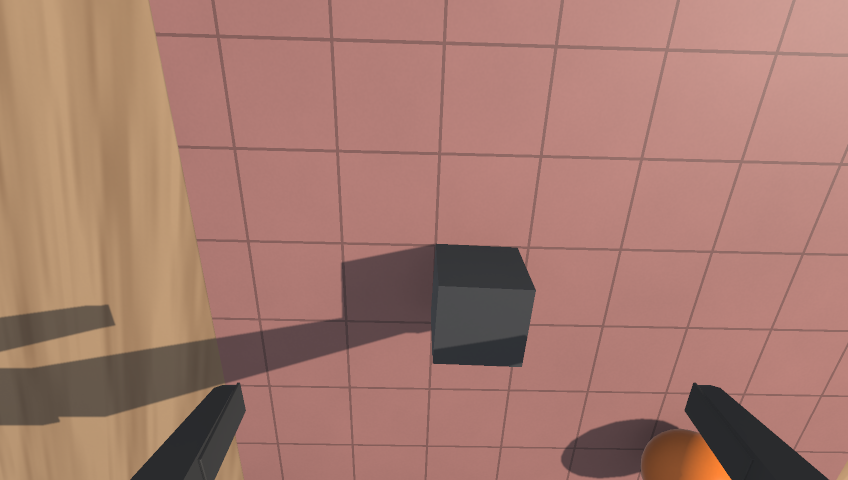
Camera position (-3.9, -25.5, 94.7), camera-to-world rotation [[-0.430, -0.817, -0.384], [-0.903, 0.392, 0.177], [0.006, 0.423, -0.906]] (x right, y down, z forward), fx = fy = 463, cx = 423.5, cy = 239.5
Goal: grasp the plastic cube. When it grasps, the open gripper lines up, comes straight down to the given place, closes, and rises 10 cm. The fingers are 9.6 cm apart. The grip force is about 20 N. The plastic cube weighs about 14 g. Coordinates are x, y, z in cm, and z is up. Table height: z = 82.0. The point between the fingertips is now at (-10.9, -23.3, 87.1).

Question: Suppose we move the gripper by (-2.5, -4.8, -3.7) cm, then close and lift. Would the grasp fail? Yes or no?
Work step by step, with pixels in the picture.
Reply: Open fingertips: (475, 306) and (804, 306)
Their height above the table: 1.4 cm
Way in: a finger hits the plastic cube at (477, 340).
Answer: Yes
